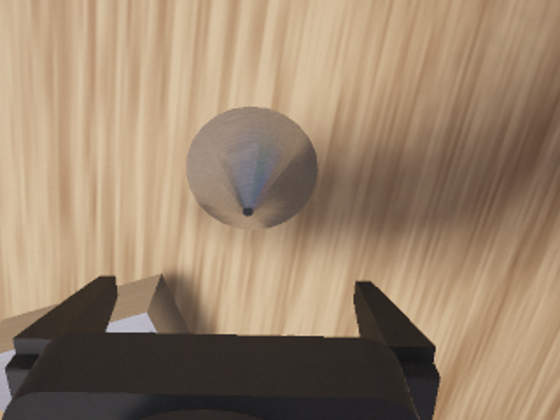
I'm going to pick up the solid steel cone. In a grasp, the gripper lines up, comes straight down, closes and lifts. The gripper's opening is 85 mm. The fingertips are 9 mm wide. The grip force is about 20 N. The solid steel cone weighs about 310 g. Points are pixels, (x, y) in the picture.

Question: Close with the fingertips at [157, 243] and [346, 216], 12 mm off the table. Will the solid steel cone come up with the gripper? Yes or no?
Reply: No
